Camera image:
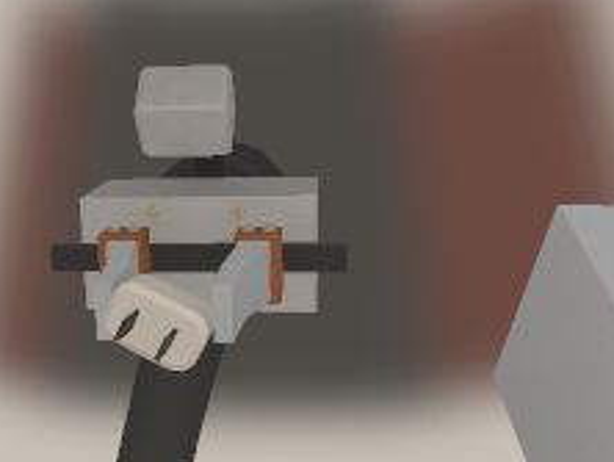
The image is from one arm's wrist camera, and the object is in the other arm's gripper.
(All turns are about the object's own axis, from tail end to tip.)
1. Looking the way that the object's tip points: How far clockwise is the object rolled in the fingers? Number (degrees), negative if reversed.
-26.1

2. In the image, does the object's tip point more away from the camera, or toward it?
toward

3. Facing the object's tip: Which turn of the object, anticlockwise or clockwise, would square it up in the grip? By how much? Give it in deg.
anticlockwise, 26.1°
